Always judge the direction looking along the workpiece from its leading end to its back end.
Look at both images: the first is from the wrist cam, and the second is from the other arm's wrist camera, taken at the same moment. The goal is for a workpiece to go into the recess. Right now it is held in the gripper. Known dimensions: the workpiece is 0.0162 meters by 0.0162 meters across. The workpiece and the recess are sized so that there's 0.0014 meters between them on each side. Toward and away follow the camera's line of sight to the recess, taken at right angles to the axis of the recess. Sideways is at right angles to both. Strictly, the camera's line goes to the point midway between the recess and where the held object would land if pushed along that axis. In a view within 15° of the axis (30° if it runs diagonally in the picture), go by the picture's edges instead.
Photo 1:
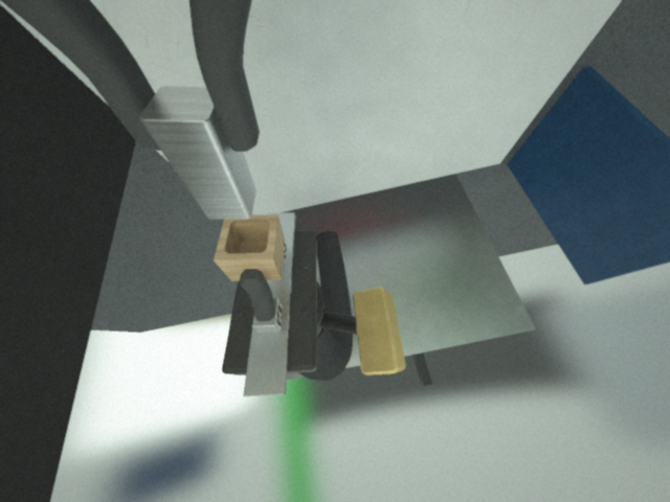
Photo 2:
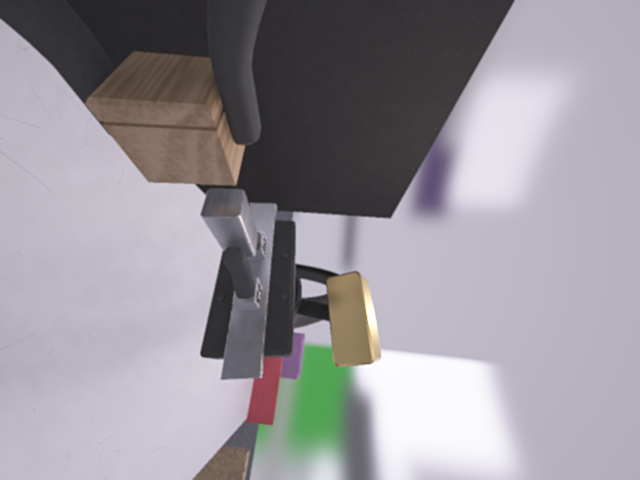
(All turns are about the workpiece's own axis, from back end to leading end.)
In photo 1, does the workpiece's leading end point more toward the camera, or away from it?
Away
